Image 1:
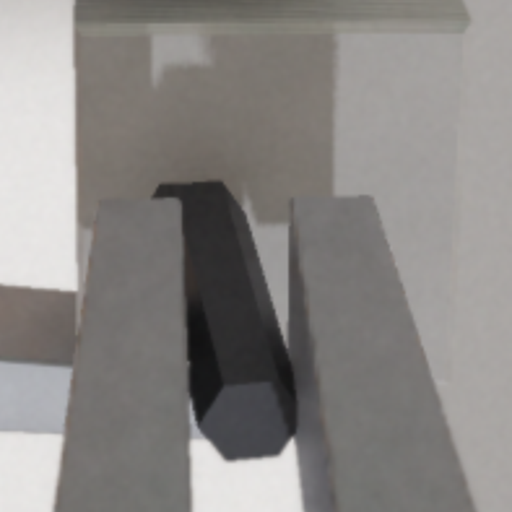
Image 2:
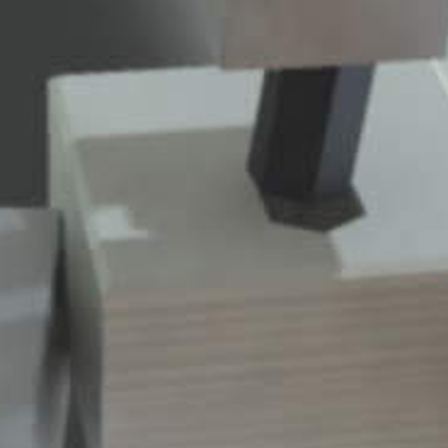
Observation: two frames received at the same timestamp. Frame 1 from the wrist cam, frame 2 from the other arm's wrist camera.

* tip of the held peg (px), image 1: (197,218)
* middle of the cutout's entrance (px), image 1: (186,224)
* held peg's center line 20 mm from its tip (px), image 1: (240,378)
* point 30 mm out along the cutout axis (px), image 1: (201,412)
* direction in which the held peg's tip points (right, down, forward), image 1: [-0.11, -0.55, 0.83]
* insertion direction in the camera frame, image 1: [0.00, -0.42, 0.91]
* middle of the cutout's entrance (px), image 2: (312,203)
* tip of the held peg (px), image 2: (296,183)
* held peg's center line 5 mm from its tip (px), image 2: (310,114)
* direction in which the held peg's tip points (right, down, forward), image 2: [-0.16, 0.89, 0.42]
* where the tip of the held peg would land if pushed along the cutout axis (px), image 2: (296,198)
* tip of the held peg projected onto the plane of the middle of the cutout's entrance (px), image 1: (196,212)

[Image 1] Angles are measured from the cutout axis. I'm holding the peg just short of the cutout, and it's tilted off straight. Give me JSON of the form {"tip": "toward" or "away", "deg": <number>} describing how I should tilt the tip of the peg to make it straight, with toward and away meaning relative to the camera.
{"tip": "away", "deg": 10}

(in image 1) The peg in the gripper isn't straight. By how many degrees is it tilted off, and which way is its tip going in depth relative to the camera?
10°, tip toward the camera

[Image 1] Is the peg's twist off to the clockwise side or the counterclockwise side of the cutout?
counterclockwise

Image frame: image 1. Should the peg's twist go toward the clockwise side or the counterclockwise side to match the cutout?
clockwise

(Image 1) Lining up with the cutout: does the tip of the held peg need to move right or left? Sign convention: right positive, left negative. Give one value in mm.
-0.9

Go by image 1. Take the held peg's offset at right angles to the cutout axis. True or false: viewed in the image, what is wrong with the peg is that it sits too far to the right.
True

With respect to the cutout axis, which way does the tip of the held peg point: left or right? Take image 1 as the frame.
left

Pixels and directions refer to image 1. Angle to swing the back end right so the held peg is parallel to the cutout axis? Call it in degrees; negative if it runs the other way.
-5

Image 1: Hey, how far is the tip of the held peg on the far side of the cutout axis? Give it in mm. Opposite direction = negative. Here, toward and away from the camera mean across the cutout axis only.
-0.9

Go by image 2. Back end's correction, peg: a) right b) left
b

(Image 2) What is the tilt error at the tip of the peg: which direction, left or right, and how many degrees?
Left, 7°
